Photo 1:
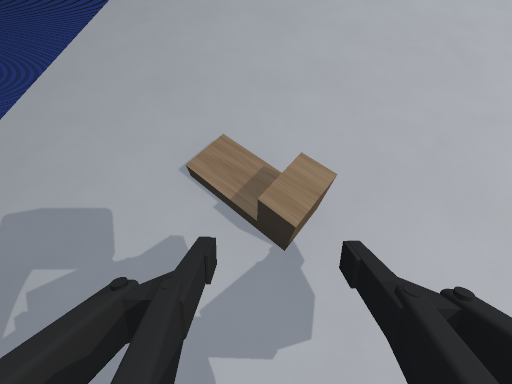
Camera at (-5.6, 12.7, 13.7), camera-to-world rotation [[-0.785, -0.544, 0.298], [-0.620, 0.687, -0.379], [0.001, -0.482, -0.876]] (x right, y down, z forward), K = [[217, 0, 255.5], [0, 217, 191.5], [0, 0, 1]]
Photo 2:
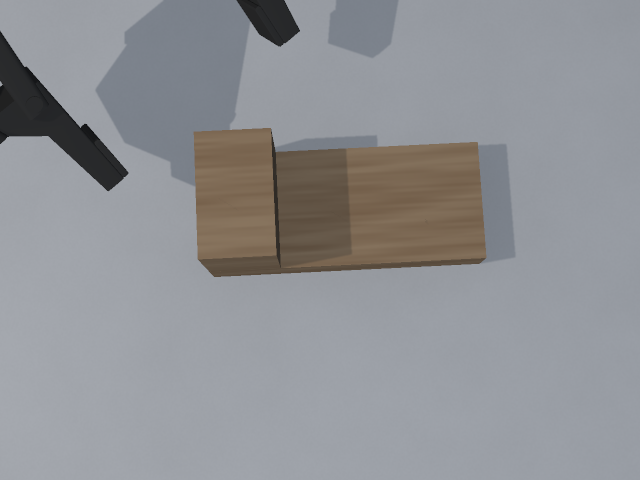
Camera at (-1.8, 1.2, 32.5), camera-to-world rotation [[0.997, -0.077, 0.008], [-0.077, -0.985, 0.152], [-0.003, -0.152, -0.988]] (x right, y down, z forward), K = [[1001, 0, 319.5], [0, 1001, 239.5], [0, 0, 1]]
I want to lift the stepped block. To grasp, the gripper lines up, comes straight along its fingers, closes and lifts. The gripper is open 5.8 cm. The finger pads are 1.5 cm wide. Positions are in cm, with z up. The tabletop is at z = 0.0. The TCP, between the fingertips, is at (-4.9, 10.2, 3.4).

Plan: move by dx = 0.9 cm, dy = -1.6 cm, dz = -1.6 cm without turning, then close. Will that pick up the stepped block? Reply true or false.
false

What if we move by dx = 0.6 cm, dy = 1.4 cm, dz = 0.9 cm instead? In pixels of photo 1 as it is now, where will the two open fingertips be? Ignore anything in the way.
(179, 262) and (318, 266)

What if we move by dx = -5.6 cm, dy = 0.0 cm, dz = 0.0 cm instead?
(320, 339) and (469, 344)
